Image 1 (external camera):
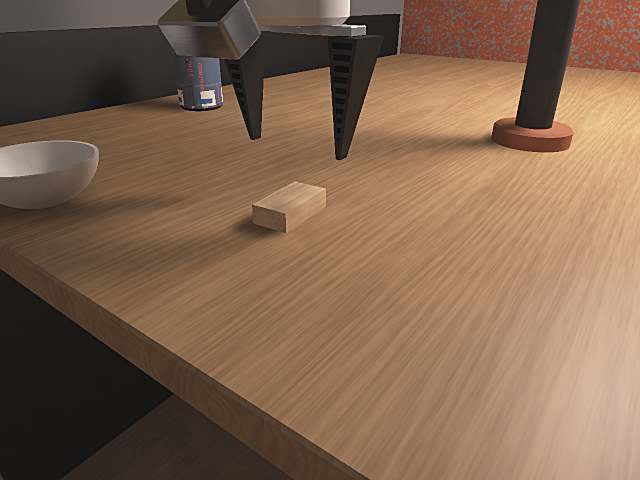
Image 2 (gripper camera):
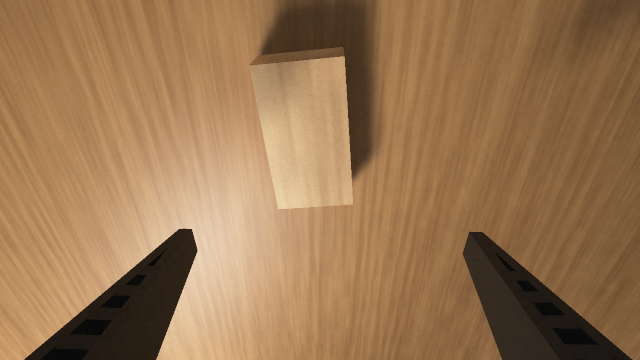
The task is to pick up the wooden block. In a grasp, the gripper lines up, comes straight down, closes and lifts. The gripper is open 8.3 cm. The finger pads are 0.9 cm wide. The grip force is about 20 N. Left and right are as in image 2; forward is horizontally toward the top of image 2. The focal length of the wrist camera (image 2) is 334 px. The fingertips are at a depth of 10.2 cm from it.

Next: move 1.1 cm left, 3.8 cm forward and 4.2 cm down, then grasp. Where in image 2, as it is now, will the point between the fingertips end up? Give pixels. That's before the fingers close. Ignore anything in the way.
[300, 79]

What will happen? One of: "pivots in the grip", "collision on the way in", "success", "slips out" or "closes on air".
success

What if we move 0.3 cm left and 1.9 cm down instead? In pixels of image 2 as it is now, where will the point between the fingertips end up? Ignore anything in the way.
[321, 203]

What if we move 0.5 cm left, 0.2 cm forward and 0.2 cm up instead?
[312, 240]
